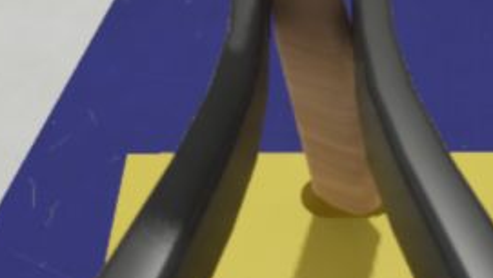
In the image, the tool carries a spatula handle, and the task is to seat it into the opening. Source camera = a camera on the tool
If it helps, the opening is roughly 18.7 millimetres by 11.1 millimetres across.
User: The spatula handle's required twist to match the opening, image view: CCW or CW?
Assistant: CCW

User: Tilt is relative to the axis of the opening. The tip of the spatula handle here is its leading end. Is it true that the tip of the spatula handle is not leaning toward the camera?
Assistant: Yes

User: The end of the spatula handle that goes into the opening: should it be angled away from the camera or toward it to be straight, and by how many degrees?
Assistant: Toward the camera, 11°

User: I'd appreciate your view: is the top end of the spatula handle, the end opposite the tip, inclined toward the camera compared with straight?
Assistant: Yes

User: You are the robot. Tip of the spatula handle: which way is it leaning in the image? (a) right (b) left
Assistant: a

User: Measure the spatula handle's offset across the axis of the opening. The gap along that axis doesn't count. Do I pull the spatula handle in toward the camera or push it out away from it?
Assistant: Push it out away from the camera, 4.0 mm.
